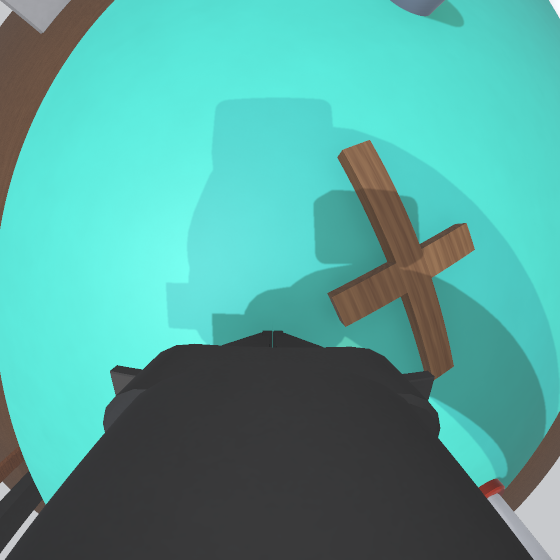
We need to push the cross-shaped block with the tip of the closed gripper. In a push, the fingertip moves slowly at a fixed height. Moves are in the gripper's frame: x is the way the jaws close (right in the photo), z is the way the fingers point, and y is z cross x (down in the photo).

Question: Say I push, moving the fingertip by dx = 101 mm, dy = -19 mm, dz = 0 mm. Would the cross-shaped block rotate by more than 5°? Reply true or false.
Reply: true

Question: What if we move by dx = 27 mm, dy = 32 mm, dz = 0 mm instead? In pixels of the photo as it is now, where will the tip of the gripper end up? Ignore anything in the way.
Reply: [316, 394]

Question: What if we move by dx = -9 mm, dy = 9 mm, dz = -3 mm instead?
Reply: [255, 362]
